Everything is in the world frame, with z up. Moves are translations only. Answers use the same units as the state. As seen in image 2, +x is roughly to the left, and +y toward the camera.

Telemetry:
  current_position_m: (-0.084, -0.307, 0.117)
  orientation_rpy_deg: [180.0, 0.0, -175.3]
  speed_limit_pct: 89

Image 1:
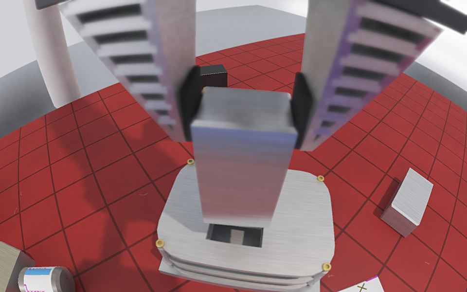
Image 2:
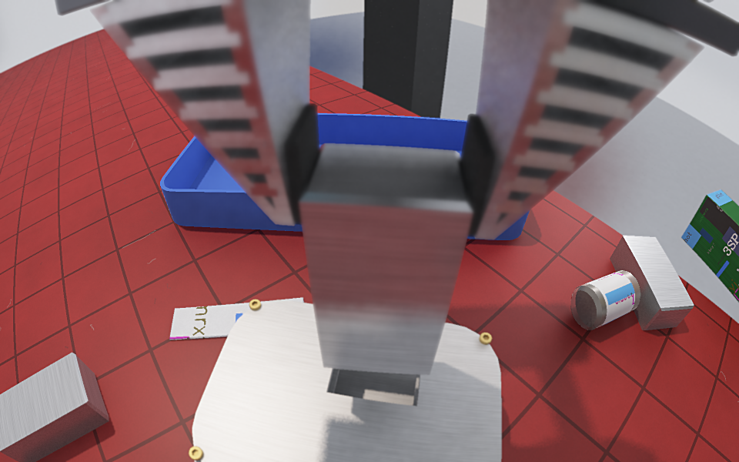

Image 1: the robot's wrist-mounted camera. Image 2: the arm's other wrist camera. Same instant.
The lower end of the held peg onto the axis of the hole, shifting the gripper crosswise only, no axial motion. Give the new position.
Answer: (-0.084, -0.307, 0.117)

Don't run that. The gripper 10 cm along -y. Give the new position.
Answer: (-0.084, -0.407, 0.117)

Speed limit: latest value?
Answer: 89%
